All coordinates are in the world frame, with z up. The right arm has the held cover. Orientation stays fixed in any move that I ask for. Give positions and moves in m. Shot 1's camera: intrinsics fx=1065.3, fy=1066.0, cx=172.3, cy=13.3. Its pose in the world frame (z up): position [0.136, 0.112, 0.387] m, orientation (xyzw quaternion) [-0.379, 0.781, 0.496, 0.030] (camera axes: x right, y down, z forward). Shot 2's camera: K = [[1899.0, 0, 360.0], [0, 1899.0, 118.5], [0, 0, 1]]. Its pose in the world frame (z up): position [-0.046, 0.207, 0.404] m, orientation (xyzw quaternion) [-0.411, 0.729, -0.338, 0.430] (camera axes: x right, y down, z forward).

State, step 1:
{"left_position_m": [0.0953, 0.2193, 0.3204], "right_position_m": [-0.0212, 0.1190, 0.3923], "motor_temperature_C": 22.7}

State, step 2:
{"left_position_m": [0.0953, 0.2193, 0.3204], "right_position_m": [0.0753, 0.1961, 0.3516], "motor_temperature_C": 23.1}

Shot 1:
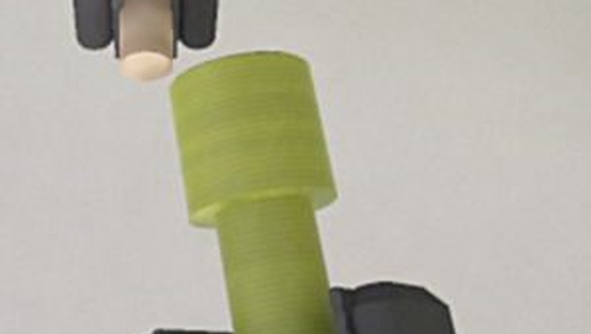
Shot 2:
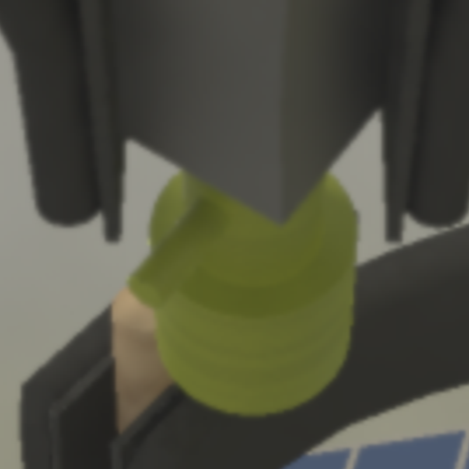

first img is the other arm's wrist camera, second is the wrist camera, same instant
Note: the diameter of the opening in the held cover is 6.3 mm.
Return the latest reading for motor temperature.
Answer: 23.1 C
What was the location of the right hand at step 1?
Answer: [-0.0212, 0.1190, 0.3923]
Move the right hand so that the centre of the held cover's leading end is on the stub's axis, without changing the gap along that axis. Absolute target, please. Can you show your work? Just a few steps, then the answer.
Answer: Now at [0.0753, 0.1961, 0.3516]
Move by [0.0066, 0.0060, 0.0044]
x: 0.0753 + 0.0066 = 0.0819
y: 0.1961 + 0.0060 = 0.2021
z: 0.3516 + 0.0044 = 0.3560
So: [0.0819, 0.2021, 0.3560]
